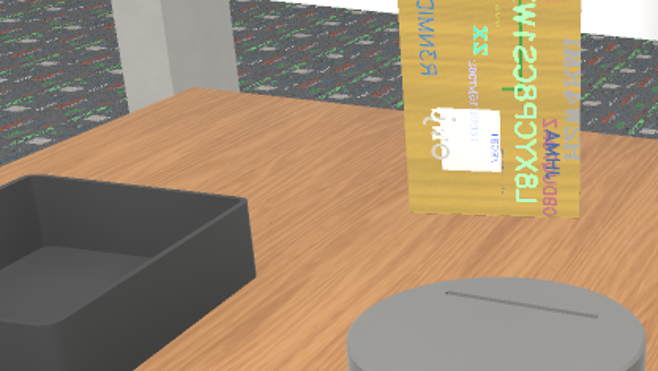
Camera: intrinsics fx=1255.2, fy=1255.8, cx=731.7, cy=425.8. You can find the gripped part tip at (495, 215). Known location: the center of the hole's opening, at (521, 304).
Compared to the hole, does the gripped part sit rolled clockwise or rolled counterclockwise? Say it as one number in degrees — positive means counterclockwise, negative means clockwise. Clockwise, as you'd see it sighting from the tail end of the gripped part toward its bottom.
19
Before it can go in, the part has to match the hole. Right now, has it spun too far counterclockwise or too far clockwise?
counterclockwise
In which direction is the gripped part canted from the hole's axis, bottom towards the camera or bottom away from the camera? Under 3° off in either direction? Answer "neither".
neither
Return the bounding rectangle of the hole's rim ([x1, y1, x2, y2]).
[444, 290, 599, 318]
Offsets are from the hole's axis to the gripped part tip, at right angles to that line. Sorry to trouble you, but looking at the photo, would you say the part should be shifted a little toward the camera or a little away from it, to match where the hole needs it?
away
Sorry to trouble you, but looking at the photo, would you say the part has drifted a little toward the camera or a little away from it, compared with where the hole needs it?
toward
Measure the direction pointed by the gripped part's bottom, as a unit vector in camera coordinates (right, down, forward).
[-0.07, 0.88, 0.48]
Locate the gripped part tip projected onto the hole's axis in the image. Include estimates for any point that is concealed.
(519, 204)
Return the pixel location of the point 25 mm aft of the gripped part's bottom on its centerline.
(493, 139)
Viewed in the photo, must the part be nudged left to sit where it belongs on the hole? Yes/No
No
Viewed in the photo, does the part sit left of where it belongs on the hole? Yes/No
Yes
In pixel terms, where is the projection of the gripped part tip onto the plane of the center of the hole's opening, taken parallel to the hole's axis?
(497, 318)
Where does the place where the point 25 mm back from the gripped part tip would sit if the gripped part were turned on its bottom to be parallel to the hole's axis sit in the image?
(493, 139)
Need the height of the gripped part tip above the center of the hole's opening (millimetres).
36.2
